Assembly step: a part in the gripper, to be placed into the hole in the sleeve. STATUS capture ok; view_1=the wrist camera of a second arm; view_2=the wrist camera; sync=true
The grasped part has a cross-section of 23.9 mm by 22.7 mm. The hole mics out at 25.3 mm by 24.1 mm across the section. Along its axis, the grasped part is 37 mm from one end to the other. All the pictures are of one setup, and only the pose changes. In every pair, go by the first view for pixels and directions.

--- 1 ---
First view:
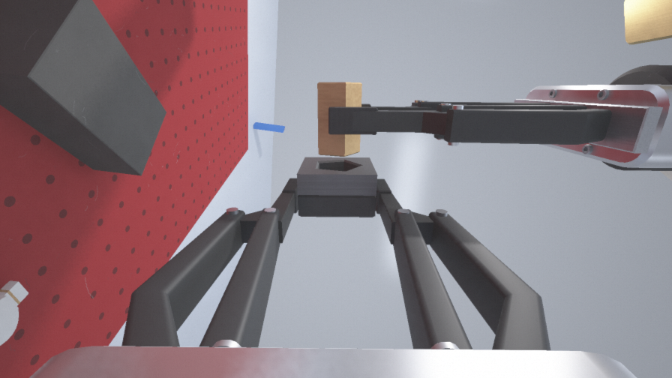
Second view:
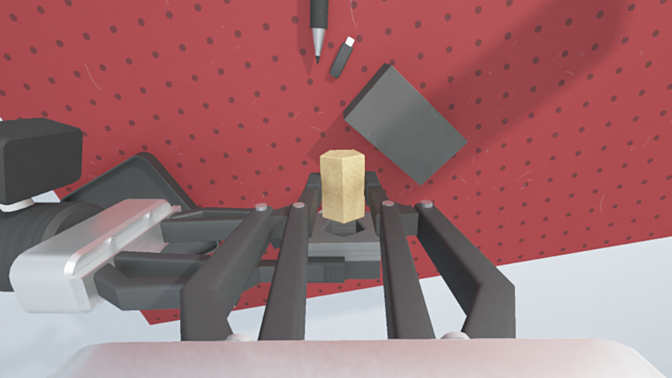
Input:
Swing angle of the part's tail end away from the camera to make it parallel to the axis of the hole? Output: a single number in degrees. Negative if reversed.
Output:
0
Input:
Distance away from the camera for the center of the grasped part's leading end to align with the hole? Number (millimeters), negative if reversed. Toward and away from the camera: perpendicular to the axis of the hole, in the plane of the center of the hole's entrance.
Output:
0
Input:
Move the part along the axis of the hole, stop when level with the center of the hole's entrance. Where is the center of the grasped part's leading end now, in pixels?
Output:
(337, 164)

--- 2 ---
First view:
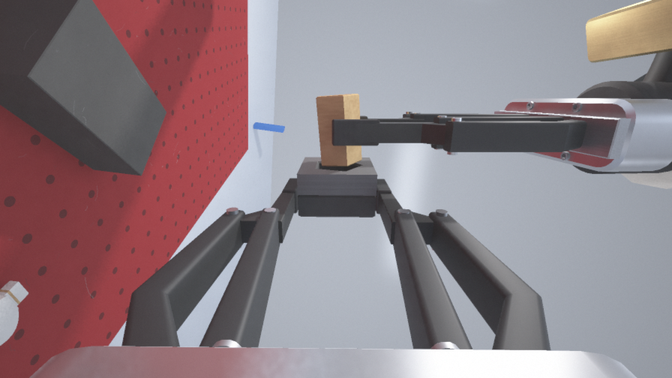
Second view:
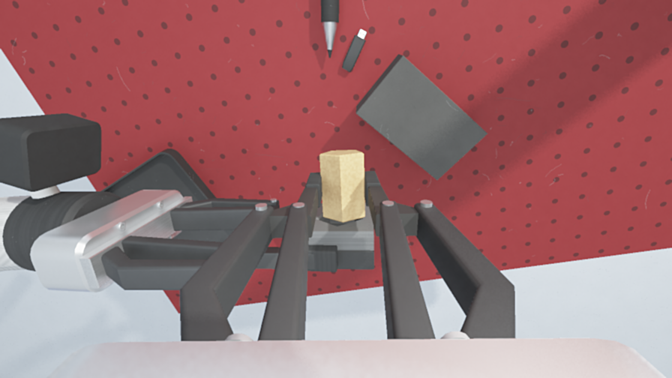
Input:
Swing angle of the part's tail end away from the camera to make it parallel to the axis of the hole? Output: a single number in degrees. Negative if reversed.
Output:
0
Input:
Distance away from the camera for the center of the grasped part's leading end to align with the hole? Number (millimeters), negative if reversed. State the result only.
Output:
-3
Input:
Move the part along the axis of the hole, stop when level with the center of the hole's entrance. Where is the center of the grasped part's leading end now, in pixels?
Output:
(340, 163)

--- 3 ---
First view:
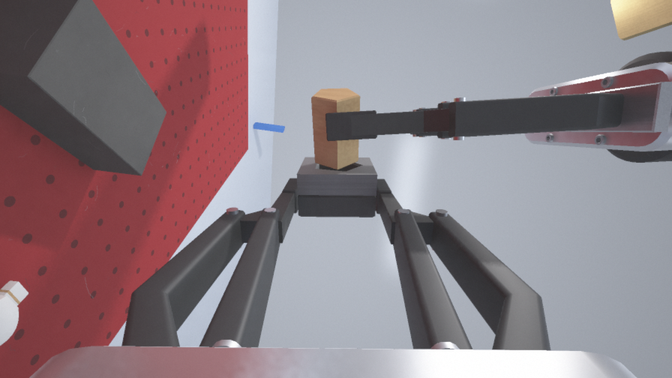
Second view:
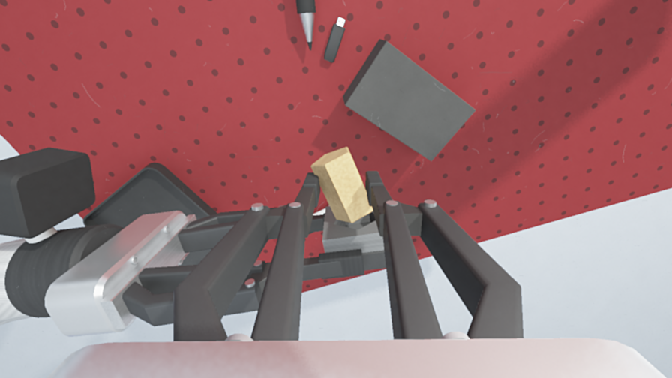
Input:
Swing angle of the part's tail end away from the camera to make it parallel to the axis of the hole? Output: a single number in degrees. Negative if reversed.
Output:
14
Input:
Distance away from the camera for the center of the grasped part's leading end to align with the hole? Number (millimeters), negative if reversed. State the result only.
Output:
0
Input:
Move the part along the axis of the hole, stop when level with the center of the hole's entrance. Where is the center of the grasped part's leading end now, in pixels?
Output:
(336, 164)

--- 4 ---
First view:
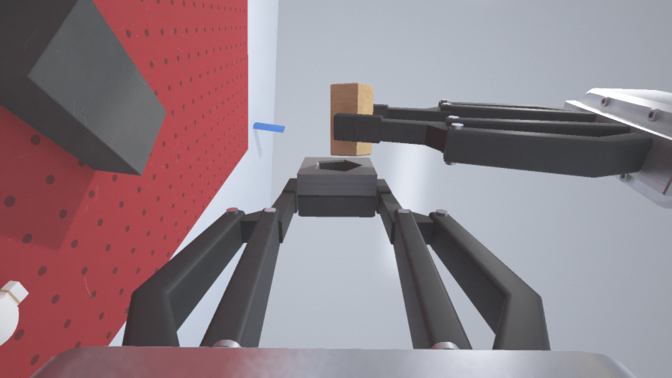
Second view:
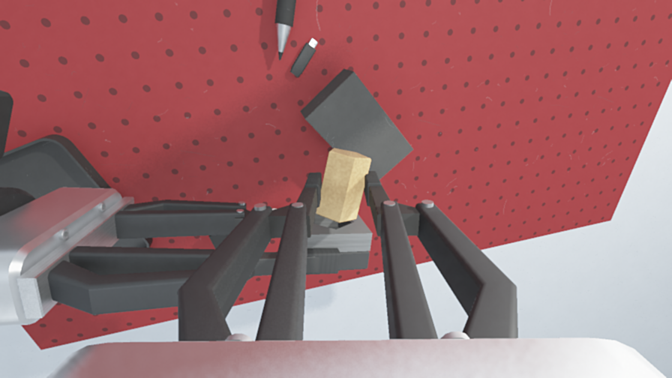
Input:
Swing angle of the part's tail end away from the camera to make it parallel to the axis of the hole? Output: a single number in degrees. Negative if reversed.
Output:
-8
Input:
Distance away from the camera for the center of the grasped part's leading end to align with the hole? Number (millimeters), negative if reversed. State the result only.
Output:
-1
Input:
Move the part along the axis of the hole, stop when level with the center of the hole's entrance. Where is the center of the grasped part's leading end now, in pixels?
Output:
(348, 164)

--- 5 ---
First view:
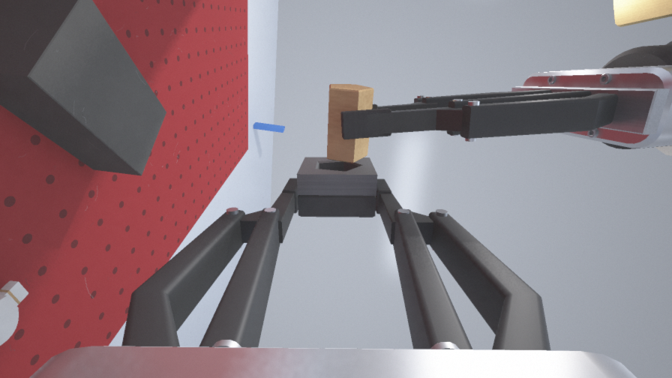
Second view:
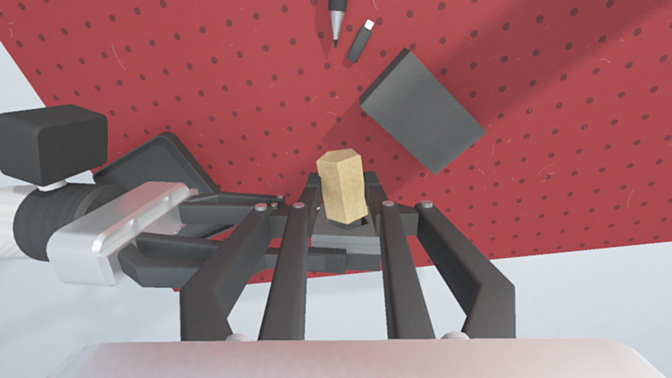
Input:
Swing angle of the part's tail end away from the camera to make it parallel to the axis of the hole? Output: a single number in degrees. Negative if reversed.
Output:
8
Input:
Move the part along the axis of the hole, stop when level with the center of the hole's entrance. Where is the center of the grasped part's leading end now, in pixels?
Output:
(344, 165)

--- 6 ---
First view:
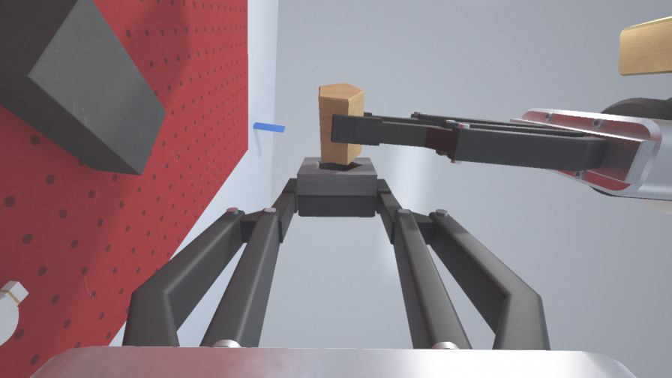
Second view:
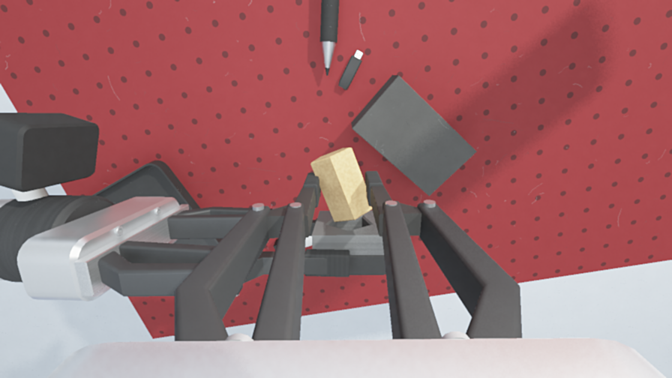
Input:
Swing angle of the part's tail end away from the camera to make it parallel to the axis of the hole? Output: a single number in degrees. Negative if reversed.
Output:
20
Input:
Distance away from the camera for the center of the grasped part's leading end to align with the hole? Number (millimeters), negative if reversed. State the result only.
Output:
-3
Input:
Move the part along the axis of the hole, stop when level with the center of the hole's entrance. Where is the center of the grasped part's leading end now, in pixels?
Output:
(339, 163)
